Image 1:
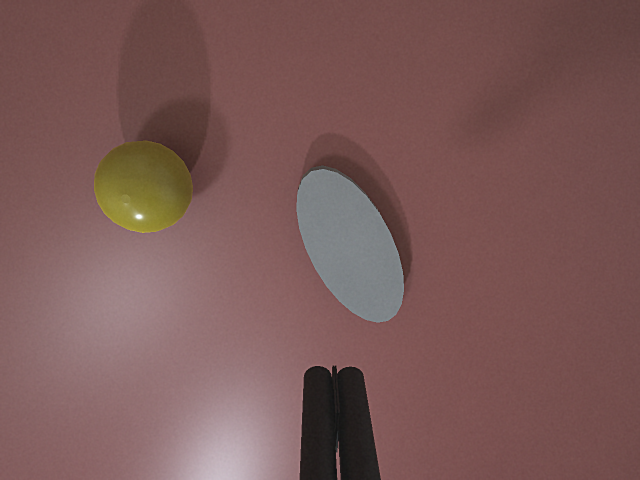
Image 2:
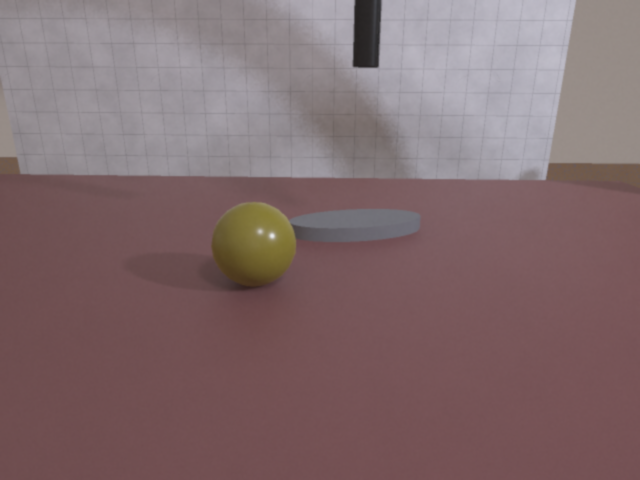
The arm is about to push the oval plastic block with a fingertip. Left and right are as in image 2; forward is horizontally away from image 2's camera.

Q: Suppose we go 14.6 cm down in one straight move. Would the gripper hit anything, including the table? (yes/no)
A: yes
